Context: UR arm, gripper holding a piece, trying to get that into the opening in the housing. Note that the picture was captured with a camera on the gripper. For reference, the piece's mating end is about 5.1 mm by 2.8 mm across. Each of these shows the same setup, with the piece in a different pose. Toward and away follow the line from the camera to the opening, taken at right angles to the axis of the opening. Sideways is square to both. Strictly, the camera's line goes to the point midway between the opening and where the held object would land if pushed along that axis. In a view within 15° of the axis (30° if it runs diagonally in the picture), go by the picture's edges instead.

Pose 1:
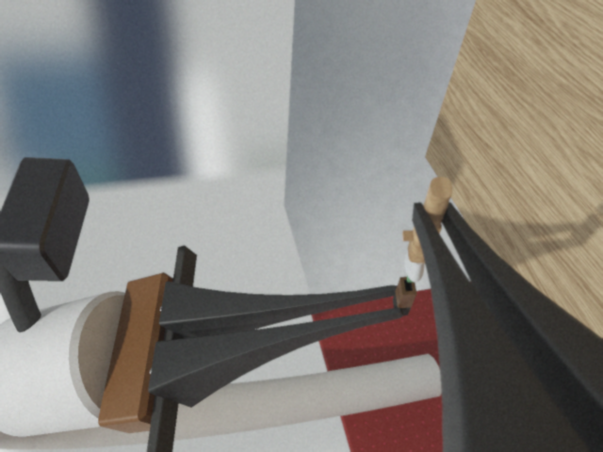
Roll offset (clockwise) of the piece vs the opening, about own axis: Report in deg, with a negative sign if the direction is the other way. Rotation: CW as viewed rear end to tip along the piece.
+3
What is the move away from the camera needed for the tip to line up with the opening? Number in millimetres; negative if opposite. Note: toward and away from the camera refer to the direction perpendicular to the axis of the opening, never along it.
-1.9
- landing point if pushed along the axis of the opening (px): [408, 281]

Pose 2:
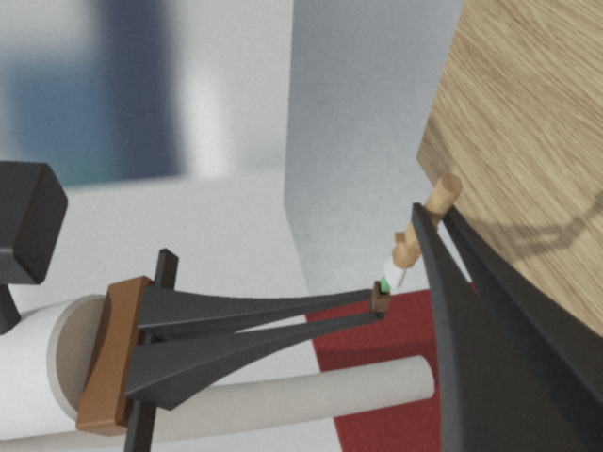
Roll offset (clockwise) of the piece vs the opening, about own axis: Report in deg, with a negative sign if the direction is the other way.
0
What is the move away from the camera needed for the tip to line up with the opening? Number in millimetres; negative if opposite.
+1.1
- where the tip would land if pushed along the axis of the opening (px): [382, 291]
